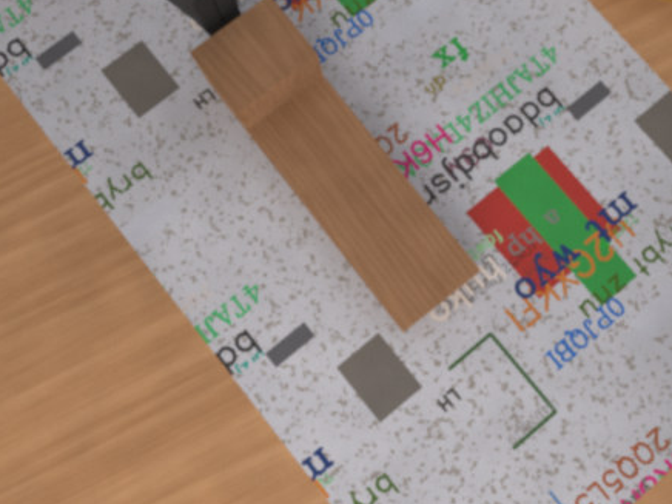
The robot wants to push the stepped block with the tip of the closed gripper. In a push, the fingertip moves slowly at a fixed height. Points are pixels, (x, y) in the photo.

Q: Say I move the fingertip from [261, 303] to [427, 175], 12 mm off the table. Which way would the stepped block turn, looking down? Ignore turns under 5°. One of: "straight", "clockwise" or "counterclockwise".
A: counterclockwise
